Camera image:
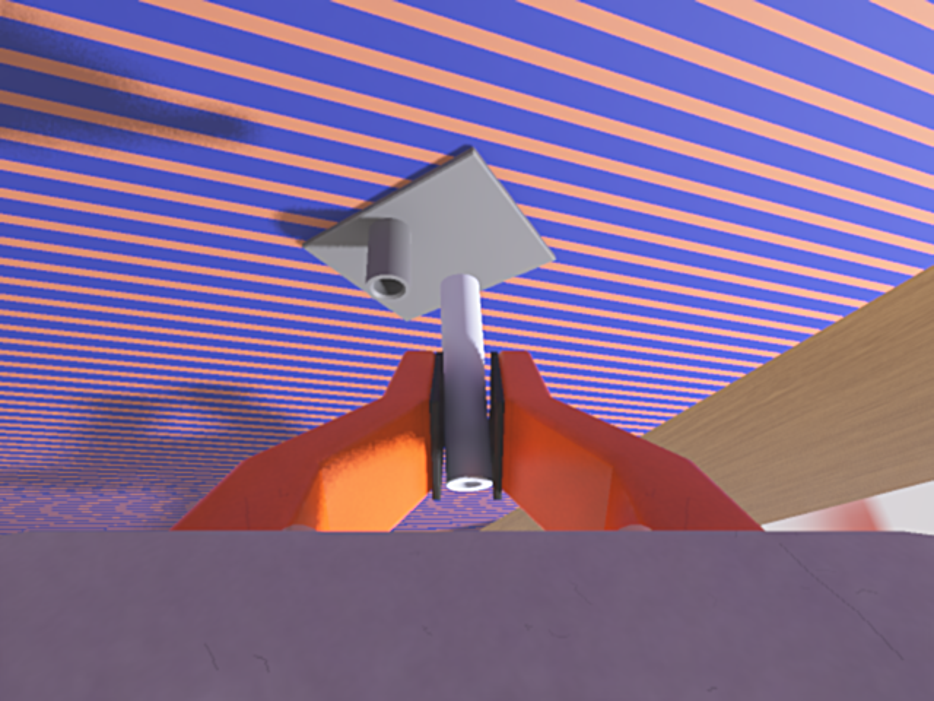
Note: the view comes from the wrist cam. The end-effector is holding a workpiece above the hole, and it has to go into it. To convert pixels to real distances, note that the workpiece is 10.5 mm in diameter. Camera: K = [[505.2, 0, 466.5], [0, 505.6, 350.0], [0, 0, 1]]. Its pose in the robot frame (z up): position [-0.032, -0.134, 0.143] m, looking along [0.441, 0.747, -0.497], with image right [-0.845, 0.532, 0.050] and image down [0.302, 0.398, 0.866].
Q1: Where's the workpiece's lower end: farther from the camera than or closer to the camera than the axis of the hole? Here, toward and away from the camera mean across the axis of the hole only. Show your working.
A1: Tip at [459, 286], hole at [388, 289]
Gap along the axis ≈ 27.7 mm
Pushed straight in, it lands at [455, 212]
Its miss has a component of 77.2 px closer to the camera
Scale that way ≈ 2.0 px/mm
Offset = 77.2 / 2.0 = 38.6 mm
Answer: closer

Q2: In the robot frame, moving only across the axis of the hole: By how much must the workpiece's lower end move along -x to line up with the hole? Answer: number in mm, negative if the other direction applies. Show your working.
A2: Move right ≈ -22.1 mm, along [-0.80, 0.60, 0.00]
Move farther from the camera ≈ 38.6 mm, along [0.60, 0.80, 0.00]
x: -22.1 × -0.8 + 38.6 × 0.6 = 40.8 mm
Answer: -40.8

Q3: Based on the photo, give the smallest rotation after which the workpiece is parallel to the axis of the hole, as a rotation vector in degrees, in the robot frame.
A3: [0, 0, 0]

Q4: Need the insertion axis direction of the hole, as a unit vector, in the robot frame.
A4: [0.00, 0.00, -1.00]

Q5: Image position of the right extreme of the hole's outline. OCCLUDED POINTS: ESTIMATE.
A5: [403, 289]

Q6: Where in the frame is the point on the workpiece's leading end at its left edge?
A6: [440, 285]

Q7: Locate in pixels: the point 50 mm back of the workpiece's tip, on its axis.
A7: [468, 464]

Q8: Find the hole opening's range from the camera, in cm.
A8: 18.7 cm

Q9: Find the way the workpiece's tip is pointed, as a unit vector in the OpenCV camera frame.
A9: [-0.05, -0.87, 0.50]

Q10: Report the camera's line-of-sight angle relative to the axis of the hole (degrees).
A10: 53°

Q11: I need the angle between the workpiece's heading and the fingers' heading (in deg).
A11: 37°

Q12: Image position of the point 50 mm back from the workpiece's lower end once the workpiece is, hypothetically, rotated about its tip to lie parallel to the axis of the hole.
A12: [468, 464]
